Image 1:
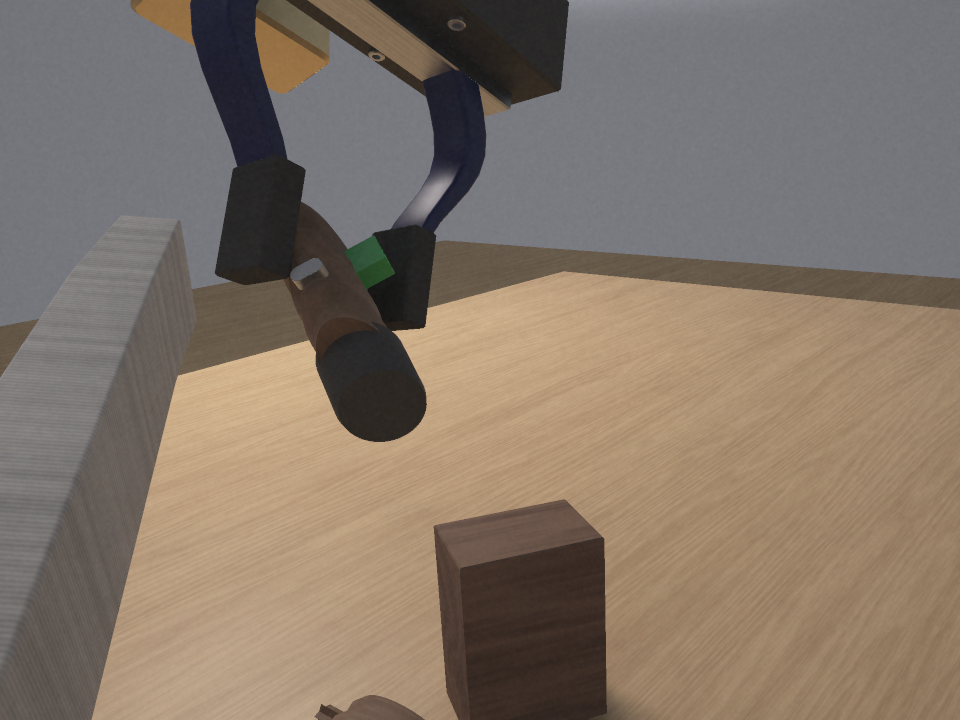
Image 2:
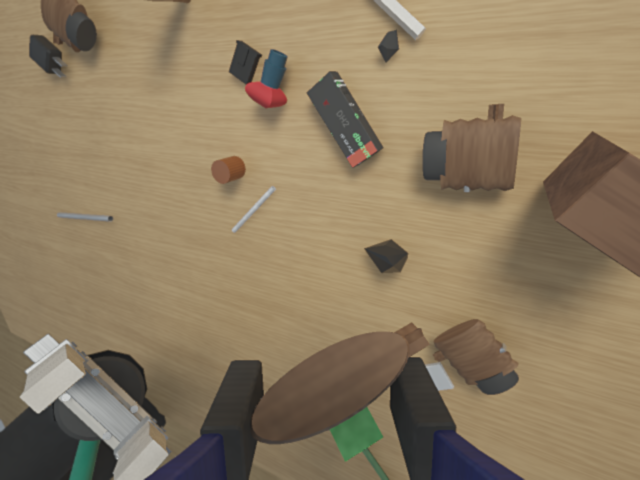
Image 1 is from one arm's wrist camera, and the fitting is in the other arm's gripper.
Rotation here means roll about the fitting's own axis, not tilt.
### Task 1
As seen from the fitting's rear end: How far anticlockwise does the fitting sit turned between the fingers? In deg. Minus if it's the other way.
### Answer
27

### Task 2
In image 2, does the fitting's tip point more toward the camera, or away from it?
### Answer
away

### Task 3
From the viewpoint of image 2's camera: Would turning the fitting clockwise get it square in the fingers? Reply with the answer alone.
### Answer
yes

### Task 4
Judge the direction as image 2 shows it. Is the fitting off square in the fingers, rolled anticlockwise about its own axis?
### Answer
yes
